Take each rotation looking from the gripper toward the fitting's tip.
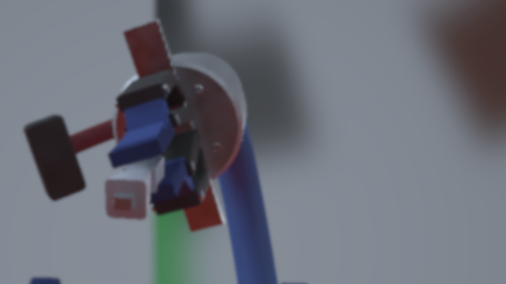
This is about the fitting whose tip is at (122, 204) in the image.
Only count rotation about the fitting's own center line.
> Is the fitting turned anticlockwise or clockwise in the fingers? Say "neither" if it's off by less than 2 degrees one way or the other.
Anticlockwise
